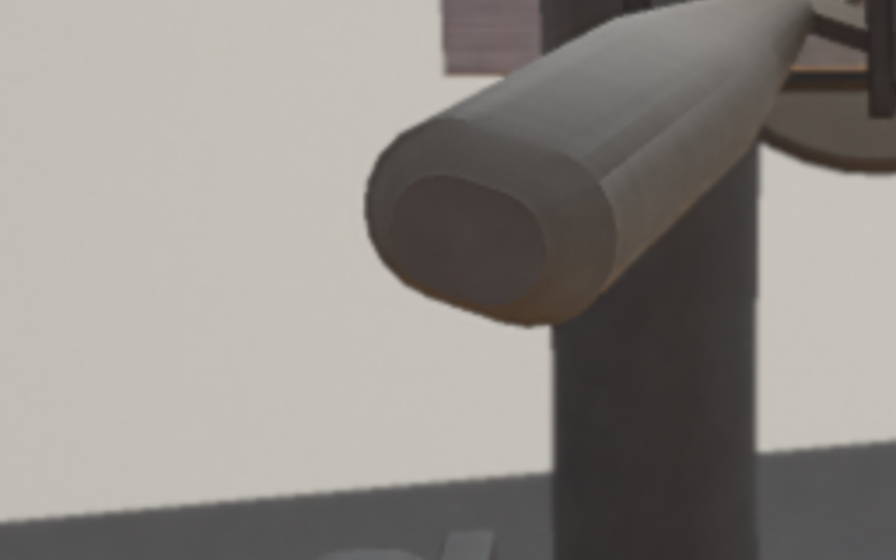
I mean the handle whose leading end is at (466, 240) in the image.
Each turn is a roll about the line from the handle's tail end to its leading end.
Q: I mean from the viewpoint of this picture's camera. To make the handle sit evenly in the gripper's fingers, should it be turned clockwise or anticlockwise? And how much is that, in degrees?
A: anticlockwise, 19 degrees
